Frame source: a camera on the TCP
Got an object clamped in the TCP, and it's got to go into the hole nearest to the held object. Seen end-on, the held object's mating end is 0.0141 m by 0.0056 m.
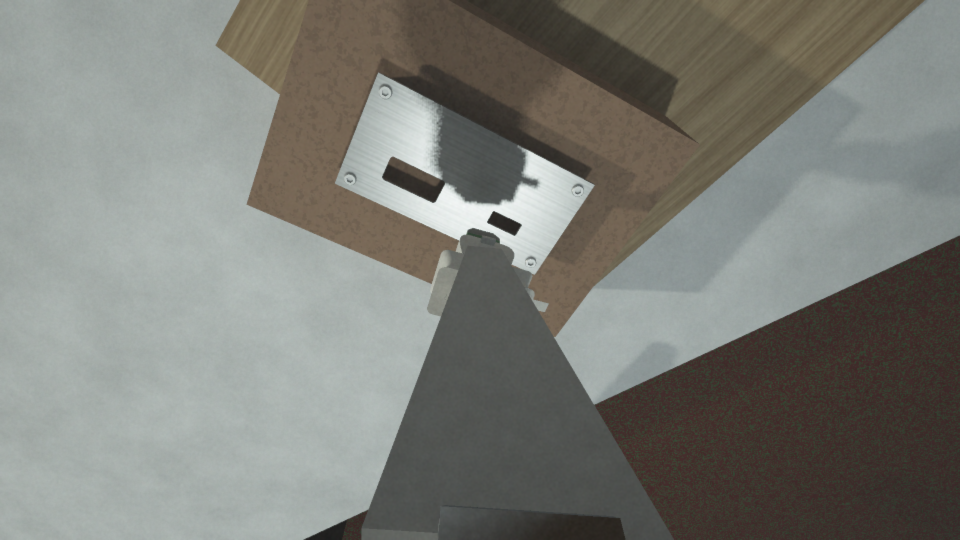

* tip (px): (482, 234)
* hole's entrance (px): (504, 223)
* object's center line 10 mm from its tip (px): (481, 245)
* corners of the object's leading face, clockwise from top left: (472, 227), (493, 233), (491, 240), (470, 234)
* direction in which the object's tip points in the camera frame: [0.02, -0.54, 0.84]
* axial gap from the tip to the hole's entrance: 21.0 mm
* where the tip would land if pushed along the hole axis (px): (482, 213)
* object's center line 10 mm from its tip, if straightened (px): (481, 245)

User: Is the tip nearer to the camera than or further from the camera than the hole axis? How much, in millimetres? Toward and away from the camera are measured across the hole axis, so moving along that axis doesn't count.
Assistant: 5.6 mm nearer

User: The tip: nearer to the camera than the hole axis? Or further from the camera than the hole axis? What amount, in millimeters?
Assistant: 5.6 mm nearer

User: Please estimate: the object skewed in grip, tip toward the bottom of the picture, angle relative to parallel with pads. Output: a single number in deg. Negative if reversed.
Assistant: -2

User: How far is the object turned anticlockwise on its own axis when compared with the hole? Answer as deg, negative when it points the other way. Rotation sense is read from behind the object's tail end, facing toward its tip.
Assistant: 10

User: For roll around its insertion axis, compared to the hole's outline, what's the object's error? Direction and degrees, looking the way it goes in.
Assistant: Counterclockwise 10°

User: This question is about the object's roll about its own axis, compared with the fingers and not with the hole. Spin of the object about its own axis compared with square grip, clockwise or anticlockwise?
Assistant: clockwise

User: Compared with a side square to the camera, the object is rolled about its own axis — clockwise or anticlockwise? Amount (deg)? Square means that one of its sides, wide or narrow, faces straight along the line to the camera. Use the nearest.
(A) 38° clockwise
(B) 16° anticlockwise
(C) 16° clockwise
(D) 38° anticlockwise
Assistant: C
